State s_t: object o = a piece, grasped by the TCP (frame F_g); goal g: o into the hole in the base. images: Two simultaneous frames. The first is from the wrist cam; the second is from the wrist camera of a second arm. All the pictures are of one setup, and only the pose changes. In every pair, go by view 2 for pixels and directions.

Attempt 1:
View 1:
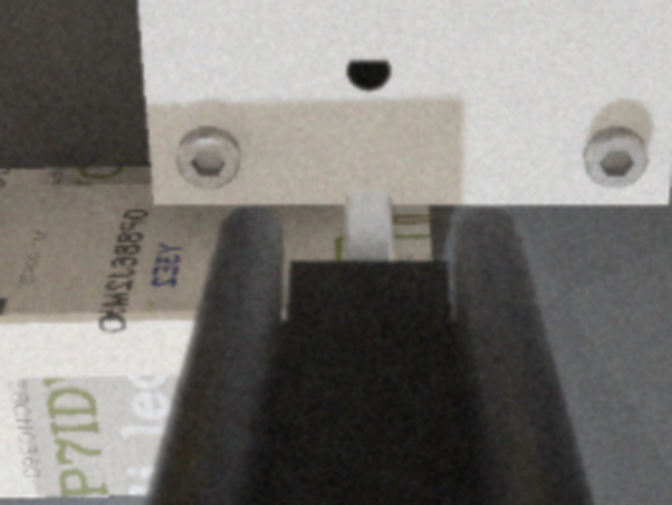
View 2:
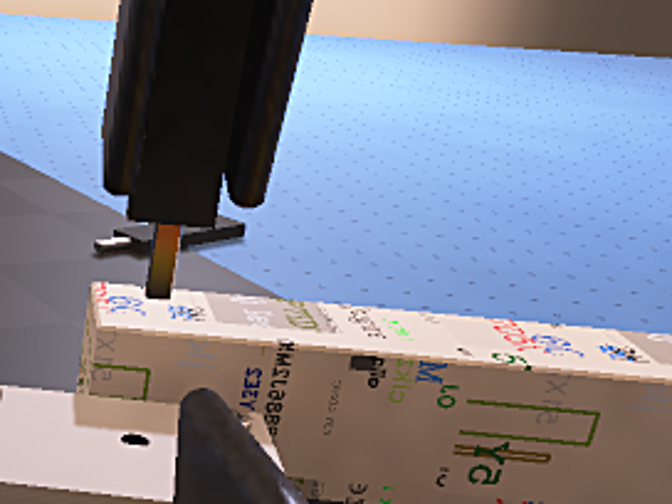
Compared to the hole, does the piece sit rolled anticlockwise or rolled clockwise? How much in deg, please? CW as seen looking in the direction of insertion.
0°
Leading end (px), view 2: (157, 297)
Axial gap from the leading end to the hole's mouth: 22 mm

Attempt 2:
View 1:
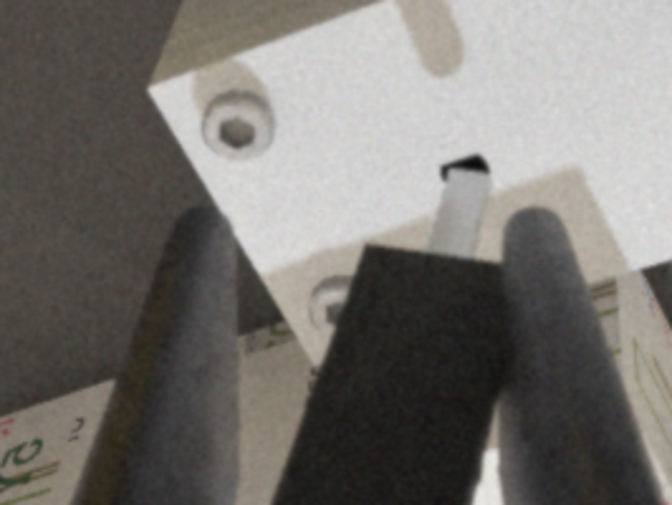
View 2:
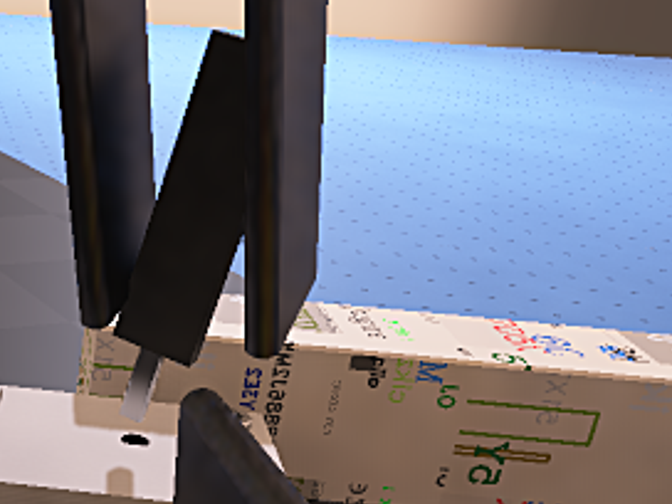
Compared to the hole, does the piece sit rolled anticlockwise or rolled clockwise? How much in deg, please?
25° clockwise
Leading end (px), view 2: (131, 416)
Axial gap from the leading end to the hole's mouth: 5 mm

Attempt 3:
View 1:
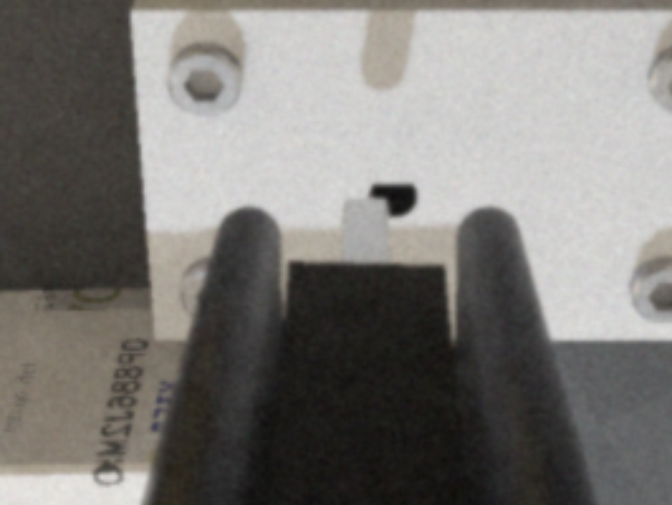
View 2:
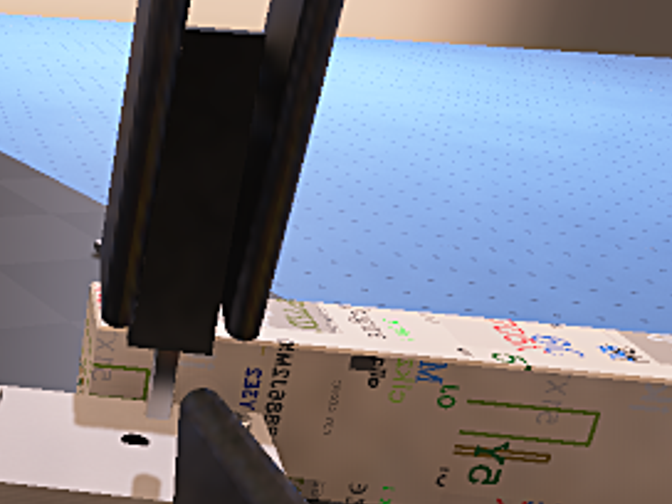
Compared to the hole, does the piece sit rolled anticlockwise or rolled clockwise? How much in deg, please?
2° clockwise
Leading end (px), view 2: (157, 416)
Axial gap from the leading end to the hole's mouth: 5 mm

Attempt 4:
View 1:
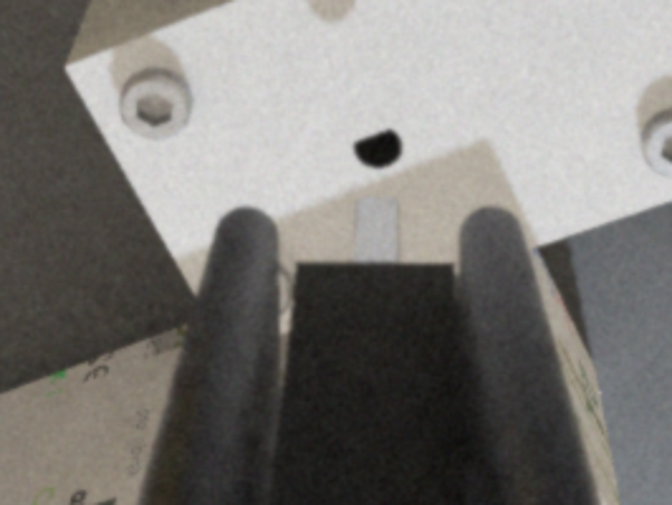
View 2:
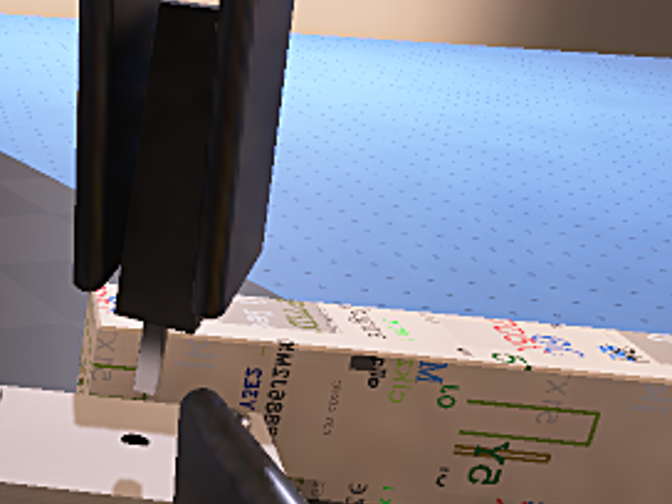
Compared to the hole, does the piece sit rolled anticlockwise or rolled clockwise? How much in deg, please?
23° clockwise
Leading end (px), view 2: (145, 390)
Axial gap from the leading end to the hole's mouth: 8 mm

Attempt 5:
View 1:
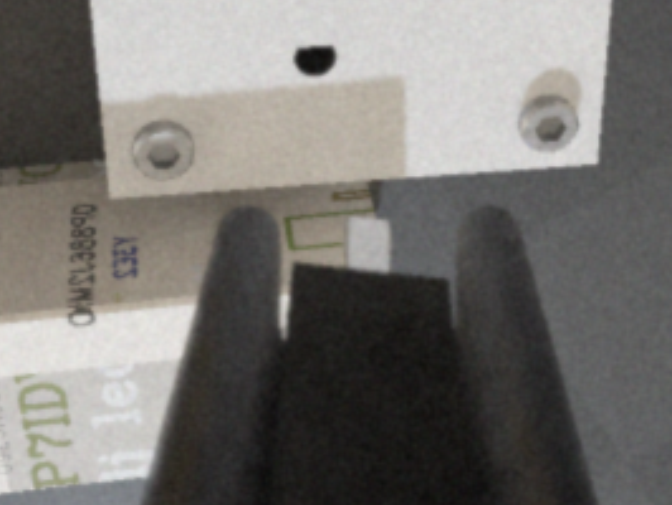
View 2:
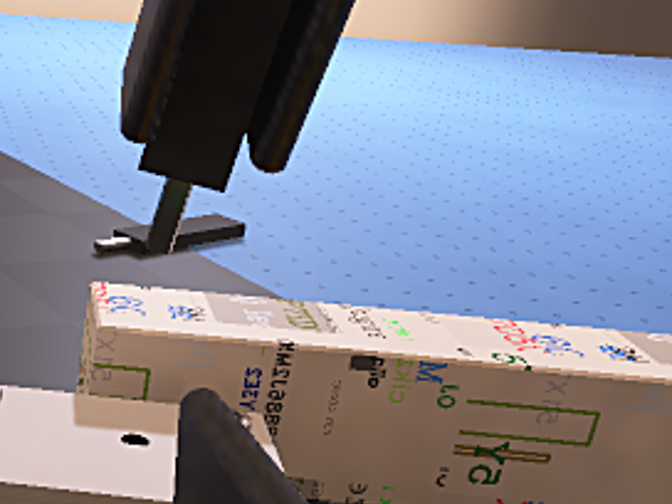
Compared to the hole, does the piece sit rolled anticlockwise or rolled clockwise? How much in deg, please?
8° clockwise
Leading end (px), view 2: (157, 248)
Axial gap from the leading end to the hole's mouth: 29 mm
